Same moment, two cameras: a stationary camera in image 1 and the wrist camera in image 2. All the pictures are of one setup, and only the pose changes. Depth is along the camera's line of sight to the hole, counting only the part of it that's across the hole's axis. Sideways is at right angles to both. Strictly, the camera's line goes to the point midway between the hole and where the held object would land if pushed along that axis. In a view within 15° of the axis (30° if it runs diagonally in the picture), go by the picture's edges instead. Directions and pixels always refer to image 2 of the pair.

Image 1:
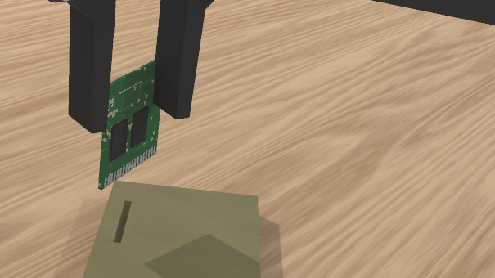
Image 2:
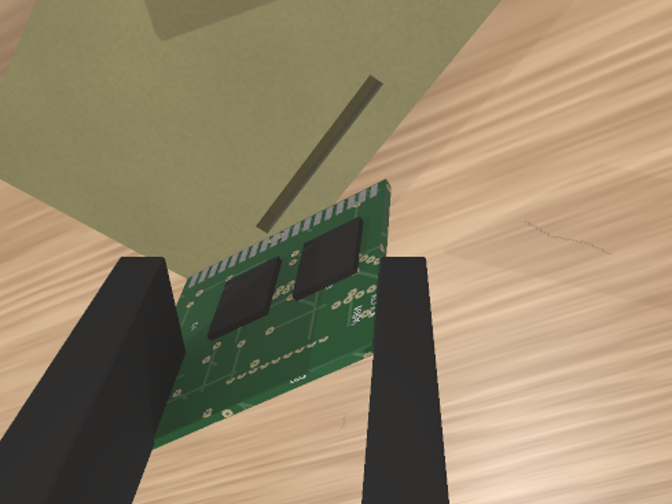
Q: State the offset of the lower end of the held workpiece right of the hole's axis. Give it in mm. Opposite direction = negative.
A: -0.8
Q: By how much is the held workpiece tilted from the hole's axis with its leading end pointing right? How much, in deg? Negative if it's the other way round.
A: -2
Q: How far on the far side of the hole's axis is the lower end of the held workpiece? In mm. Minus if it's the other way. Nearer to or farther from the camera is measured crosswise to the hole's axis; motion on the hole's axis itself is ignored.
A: +2.8
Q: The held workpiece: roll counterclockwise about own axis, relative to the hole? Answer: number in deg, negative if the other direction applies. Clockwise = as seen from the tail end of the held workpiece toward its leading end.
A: -25
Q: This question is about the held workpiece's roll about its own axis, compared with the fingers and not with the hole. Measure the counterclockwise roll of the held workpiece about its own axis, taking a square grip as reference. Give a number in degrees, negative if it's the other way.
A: +29
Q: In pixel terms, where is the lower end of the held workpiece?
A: (285, 233)
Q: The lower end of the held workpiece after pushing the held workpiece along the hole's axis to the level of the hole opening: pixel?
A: (306, 171)

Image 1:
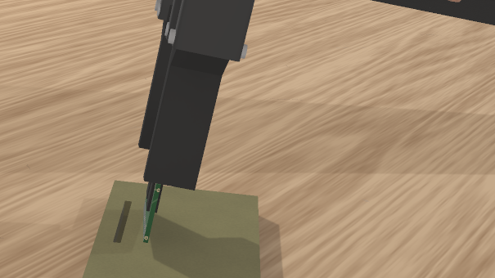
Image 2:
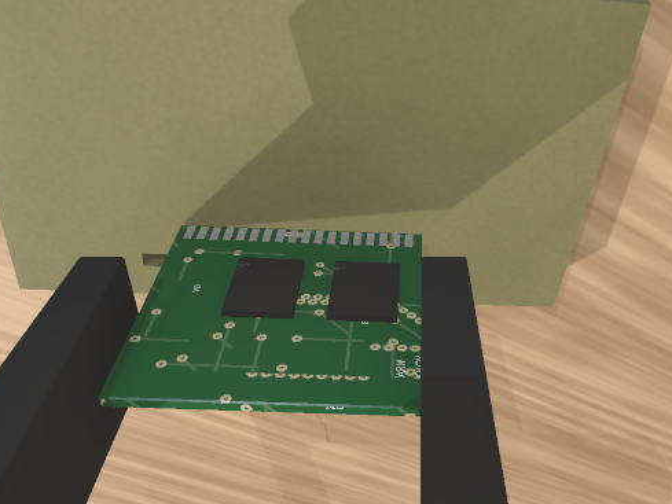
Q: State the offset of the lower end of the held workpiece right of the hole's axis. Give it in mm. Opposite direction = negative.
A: +5.7
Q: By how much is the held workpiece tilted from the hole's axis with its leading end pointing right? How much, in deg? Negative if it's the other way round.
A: +6
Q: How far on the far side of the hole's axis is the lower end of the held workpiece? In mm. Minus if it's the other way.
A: -8.8
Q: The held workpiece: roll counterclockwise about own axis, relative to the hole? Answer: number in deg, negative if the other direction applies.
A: +4
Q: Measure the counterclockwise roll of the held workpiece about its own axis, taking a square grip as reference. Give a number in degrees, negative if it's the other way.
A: -3
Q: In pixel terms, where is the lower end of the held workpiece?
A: (302, 233)
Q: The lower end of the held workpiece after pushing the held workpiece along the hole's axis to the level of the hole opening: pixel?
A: (302, 226)

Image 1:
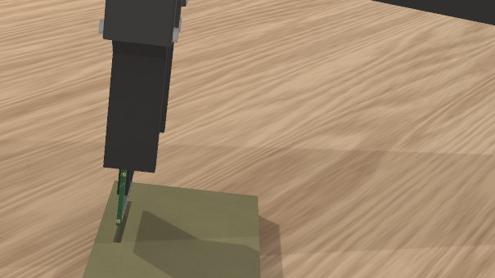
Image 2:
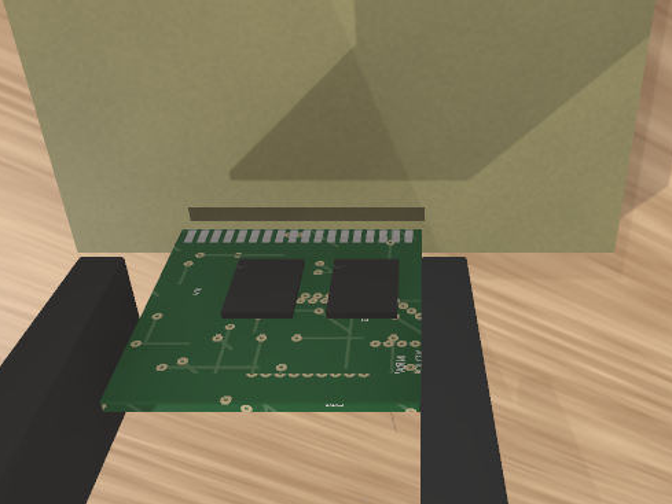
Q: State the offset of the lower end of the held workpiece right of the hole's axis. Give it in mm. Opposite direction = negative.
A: 0.0
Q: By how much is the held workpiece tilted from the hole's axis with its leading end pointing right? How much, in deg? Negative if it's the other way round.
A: 0
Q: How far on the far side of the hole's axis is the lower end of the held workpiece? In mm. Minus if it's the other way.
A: 0.0
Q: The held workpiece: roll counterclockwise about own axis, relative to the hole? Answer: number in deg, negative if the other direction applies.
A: 0
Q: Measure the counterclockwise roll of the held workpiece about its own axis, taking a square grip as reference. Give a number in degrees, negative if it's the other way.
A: 0
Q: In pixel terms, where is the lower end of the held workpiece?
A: (302, 233)
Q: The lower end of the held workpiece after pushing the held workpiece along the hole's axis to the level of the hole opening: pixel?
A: (307, 213)

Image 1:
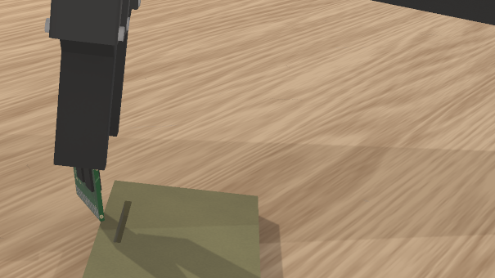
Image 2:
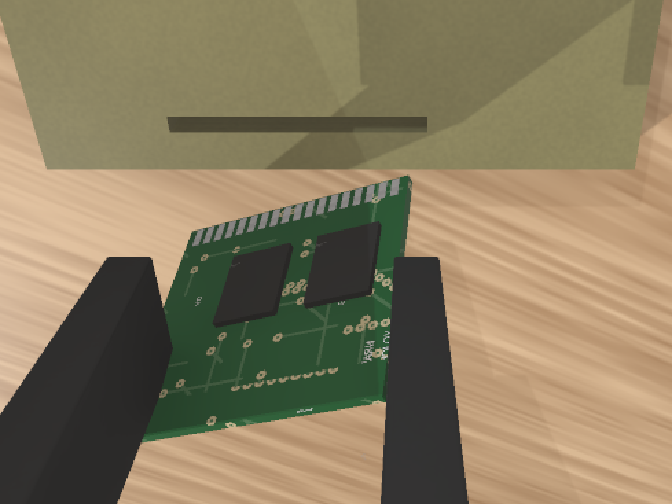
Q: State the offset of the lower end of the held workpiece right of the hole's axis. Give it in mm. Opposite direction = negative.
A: +3.4
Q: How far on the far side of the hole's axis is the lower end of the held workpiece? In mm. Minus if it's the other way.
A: +11.7
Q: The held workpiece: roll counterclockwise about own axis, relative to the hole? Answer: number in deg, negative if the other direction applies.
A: +21
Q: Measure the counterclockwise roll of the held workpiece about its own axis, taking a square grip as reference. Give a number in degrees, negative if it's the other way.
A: +21
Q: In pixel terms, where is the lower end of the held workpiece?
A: (297, 207)
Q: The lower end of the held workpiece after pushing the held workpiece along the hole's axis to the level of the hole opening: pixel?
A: (300, 195)
